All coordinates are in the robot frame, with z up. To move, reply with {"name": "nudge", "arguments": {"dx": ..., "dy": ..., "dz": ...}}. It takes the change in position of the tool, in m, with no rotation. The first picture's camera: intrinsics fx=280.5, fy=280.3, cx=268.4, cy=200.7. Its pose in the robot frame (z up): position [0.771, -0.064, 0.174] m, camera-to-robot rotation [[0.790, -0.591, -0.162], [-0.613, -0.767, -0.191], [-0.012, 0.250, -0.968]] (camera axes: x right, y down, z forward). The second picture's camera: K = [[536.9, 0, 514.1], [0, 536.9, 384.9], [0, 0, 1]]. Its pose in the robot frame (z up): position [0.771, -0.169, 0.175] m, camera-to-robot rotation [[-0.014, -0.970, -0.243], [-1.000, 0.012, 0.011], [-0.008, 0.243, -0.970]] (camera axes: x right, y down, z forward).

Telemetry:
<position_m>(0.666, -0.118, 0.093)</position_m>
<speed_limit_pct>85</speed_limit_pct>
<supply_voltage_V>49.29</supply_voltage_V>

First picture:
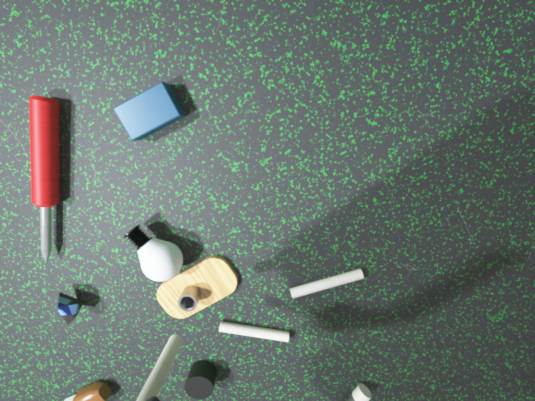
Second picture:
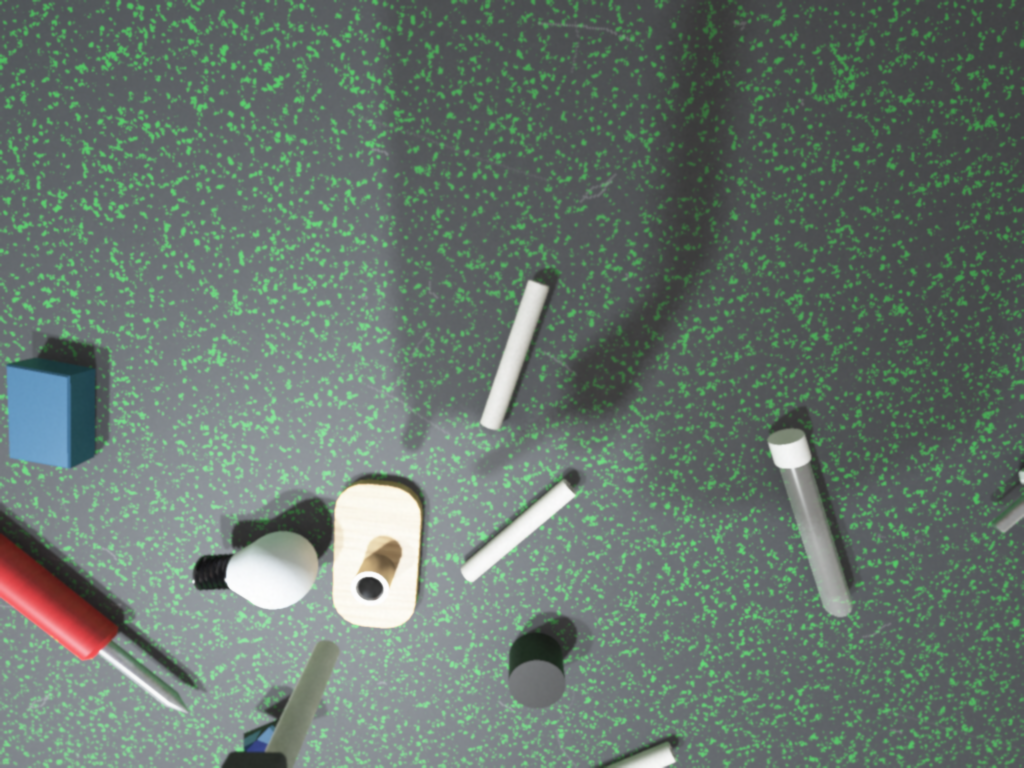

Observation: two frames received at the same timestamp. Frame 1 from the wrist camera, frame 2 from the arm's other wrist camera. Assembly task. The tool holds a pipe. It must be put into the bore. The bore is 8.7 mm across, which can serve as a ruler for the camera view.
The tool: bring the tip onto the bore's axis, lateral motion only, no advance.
{"name": "nudge", "arguments": {"dx": -0.008, "dy": 0.000, "dz": 0.000}}

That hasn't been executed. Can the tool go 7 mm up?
{"name": "nudge", "arguments": {"dx": 0.000, "dy": 0.000, "dz": 0.007}}
